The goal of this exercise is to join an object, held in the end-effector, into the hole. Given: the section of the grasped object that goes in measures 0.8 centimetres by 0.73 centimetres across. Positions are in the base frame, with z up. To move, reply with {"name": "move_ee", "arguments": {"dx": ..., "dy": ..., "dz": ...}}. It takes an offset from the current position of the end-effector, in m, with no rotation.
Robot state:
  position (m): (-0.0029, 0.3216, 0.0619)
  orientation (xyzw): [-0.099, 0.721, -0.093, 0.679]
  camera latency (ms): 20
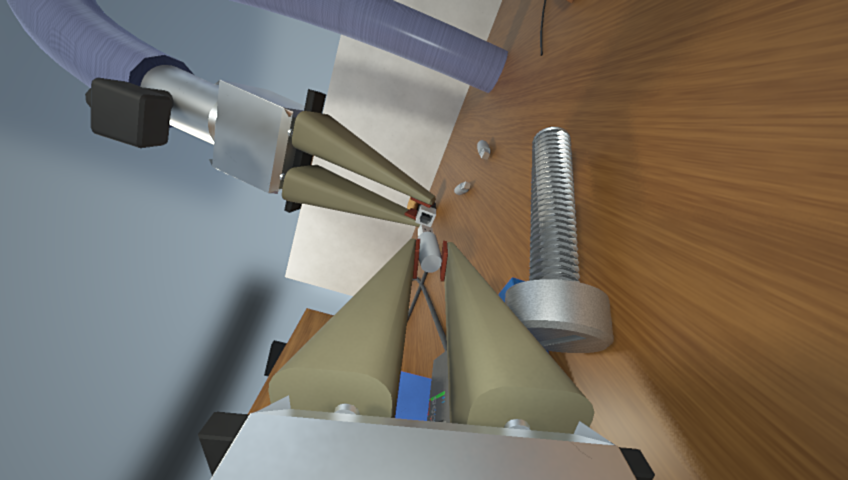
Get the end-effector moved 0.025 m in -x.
{"name": "move_ee", "arguments": {"dx": -0.0250, "dy": 0.0000, "dz": 0.0000}}
